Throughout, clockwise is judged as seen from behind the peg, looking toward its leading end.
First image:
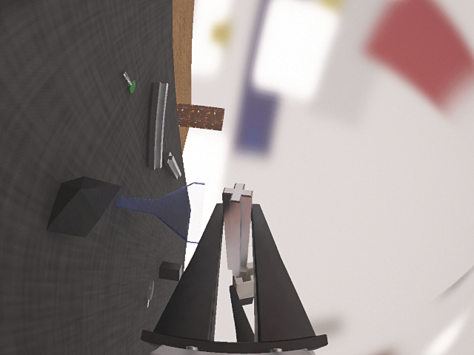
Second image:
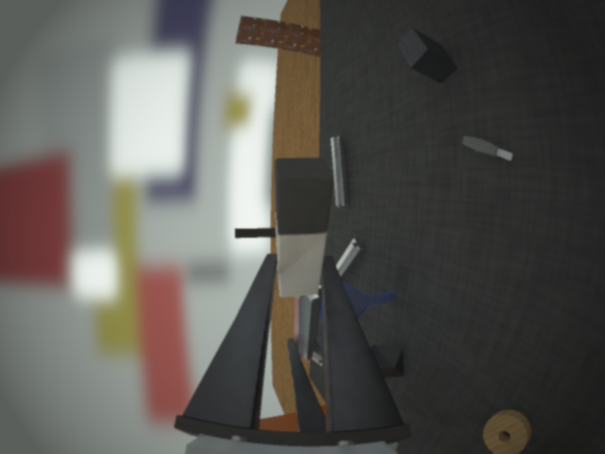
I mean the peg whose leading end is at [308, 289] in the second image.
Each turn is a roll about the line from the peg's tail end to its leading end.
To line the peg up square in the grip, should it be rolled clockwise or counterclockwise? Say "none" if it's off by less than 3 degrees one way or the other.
Counterclockwise
